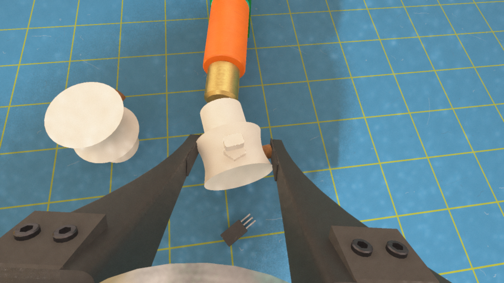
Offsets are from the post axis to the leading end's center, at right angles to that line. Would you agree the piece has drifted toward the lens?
No
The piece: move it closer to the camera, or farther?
Closer
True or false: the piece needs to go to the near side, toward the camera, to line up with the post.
True
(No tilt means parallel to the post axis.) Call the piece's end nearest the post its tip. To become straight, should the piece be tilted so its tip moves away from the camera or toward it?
It should be tilted so its tip moves toward the camera.
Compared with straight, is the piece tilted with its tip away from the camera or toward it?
It's tilted with its tip away from the camera.
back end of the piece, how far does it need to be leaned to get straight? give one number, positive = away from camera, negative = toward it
+4°
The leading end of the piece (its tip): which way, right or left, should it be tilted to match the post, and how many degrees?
Right, 18°
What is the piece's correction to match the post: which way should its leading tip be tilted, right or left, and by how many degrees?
Right, 18 degrees
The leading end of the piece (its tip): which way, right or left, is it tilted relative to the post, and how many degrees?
Left, 18°
